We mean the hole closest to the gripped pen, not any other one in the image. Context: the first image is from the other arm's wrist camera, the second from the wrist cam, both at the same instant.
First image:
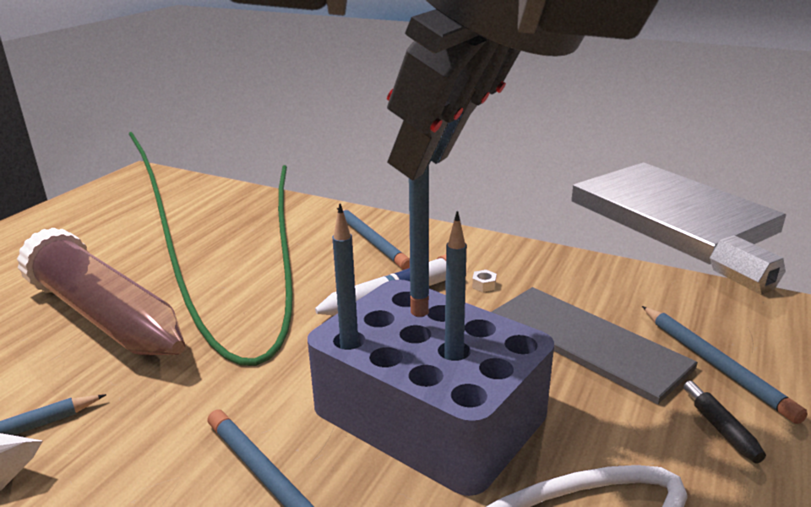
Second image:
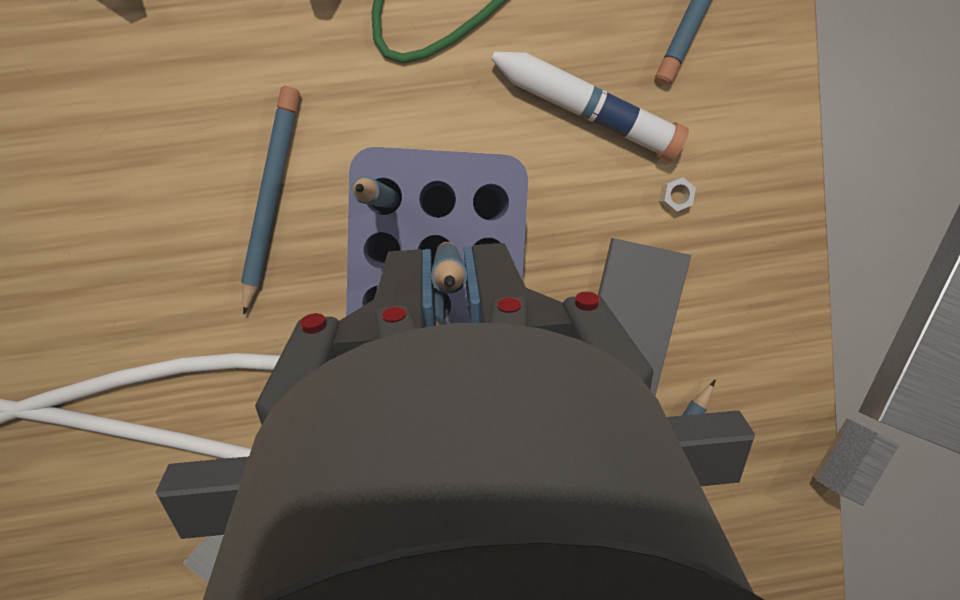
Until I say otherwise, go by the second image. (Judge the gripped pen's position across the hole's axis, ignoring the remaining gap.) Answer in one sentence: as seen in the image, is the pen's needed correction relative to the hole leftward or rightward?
Its needed correction is leftward.

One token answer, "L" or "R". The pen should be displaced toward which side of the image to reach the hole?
L
